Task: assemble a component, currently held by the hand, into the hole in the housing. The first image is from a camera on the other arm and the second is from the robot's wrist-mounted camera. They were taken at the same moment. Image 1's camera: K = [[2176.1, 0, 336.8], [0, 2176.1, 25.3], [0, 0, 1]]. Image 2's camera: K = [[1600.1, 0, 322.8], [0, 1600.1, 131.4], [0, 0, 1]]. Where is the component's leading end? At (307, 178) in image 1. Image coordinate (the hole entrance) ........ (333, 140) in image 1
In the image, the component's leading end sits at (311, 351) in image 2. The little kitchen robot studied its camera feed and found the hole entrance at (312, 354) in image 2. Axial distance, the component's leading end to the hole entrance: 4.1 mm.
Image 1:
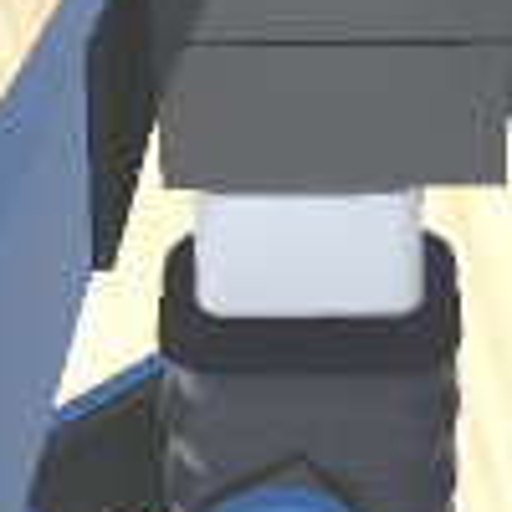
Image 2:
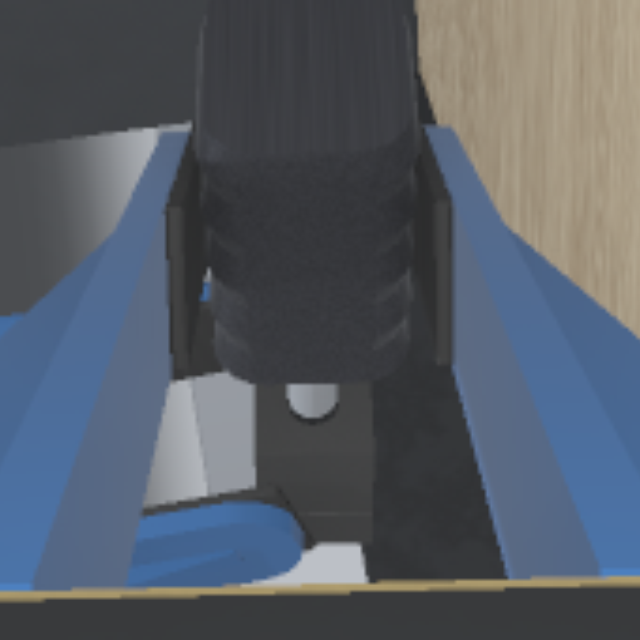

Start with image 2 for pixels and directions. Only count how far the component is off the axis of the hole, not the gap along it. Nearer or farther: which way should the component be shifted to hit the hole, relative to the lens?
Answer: Farther
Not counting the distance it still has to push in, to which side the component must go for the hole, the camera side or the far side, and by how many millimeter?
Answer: To the far side, 2 mm.
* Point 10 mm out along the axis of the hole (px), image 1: (333, 229)
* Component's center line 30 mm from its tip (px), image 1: (312, 428)
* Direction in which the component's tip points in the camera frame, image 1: [-0.01, -0.86, -0.51]
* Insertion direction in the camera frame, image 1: [-0.01, -0.86, -0.51]
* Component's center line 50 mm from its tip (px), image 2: (305, 78)
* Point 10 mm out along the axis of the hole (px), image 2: (311, 309)
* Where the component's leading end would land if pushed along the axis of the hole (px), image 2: (312, 369)
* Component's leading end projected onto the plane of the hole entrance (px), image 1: (307, 140)
